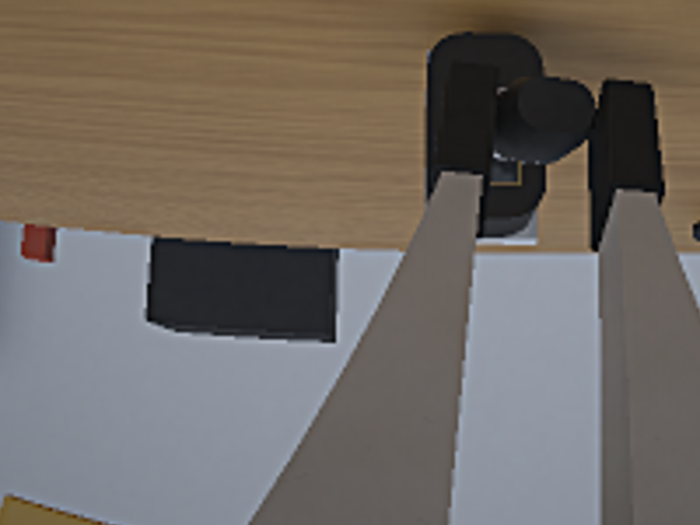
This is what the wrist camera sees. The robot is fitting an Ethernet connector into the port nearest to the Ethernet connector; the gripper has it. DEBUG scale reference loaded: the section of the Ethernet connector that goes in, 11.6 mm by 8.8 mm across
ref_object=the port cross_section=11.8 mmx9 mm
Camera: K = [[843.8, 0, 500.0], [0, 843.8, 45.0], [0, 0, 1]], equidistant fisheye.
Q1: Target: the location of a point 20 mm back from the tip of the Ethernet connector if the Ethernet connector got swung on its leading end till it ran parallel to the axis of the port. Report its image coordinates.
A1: [521, 117]

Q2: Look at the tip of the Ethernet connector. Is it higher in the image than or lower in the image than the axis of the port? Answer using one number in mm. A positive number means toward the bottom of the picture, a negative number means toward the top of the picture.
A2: 4.7

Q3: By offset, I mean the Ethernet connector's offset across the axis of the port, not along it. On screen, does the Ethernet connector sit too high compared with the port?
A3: No

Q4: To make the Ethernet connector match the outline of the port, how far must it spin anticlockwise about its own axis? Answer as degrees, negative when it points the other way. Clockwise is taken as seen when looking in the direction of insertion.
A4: 5.8

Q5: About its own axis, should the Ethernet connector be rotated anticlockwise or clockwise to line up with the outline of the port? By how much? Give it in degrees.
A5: 5.8° anticlockwise

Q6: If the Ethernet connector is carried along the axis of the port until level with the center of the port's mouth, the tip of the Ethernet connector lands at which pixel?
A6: [500, 188]

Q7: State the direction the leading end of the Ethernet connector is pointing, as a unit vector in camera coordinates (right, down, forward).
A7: [-0.20, 0.31, 0.93]

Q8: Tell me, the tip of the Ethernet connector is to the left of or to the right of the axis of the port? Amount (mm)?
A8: 1.0 mm right

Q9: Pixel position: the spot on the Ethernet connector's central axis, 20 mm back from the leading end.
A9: [533, 126]

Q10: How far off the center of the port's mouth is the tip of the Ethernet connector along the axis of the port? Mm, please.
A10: Unclear from this far: about 28 to 51 mm. A closer look would help.

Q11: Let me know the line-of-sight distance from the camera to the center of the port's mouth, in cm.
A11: 22.8 cm

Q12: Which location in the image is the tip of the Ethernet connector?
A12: [513, 146]

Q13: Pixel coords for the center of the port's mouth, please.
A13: [496, 171]

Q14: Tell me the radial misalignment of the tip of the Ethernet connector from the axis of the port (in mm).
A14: 4.8

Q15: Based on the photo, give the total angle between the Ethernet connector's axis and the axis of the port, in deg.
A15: 8.7
